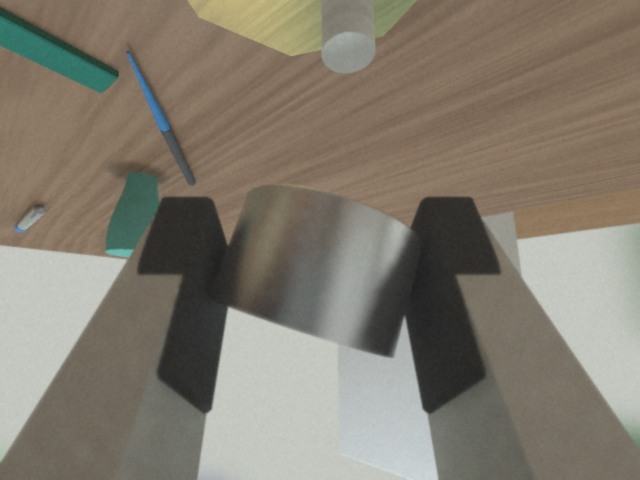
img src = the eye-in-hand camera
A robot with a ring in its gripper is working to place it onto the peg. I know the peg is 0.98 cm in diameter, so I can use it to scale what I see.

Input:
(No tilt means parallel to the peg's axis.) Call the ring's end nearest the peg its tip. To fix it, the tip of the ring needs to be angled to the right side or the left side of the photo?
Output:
It needs to be angled to the left side.
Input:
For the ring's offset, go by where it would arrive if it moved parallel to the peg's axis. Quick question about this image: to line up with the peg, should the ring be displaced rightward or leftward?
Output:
It should be displaced rightward.
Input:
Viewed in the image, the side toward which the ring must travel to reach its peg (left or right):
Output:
Right
